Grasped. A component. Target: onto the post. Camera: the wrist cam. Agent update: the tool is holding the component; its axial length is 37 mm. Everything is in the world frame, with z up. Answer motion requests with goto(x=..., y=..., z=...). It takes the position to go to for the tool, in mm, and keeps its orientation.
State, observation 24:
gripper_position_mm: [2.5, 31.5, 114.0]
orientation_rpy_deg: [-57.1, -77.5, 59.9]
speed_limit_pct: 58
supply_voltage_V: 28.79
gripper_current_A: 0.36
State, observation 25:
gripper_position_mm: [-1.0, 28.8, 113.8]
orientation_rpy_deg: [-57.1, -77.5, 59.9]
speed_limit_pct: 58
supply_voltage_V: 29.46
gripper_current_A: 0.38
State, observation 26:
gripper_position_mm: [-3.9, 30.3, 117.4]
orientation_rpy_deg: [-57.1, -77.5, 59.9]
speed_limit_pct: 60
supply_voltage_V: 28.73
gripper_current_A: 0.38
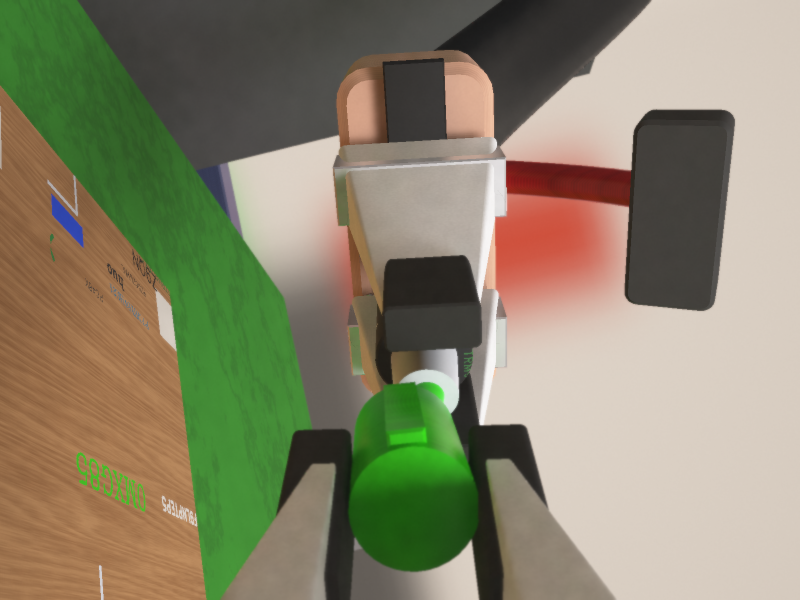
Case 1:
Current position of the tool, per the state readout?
[-3.9, 30.3, 117.4]

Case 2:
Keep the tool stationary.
goto(x=-3.9, y=30.3, z=117.4)

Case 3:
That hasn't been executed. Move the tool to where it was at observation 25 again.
goto(x=-1.0, y=28.8, z=113.8)
